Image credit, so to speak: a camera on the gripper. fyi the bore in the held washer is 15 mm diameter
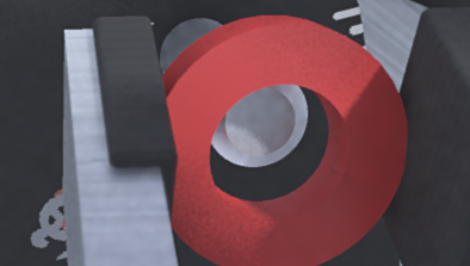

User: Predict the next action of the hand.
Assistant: Swing the held washer's rear end 2° left, pivoting on its leading end. Move the held washer 1.6 mm toward the top of the picture. Then guide it straight on.
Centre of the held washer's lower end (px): [262, 137]
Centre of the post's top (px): [260, 121]
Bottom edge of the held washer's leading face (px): [254, 252]
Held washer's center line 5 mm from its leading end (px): [275, 149]
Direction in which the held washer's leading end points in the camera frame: [-0.04, -0.31, 0.95]
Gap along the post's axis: 1.2 mm
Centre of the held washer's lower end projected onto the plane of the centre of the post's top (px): [260, 135]
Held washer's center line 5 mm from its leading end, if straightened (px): [273, 149]
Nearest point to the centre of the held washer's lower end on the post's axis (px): [262, 124]
